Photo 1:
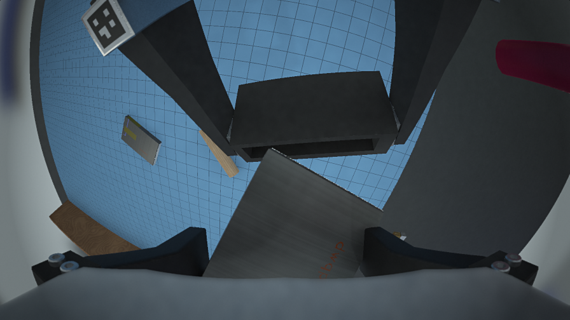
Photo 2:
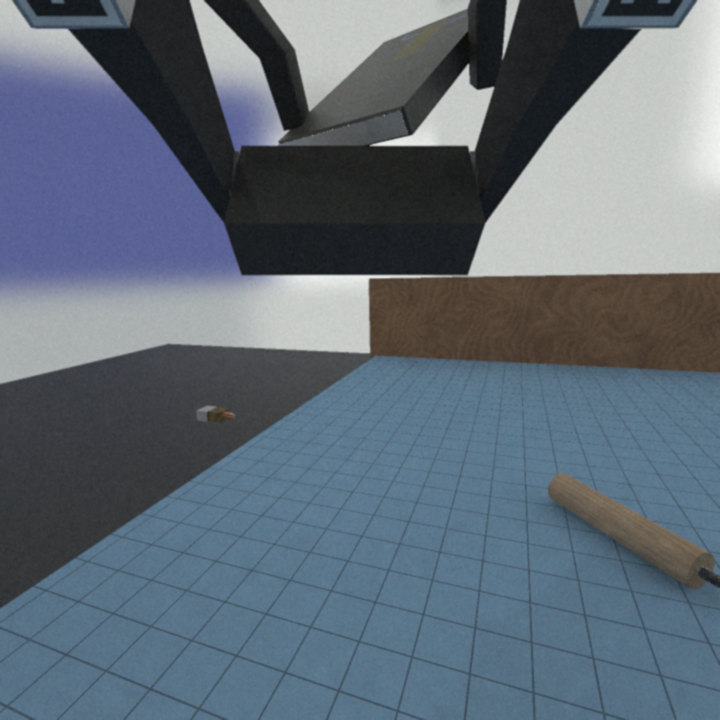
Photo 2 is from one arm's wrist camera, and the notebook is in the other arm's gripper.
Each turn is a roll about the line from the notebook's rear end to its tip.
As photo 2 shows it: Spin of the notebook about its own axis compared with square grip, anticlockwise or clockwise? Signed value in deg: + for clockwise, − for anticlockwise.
-14
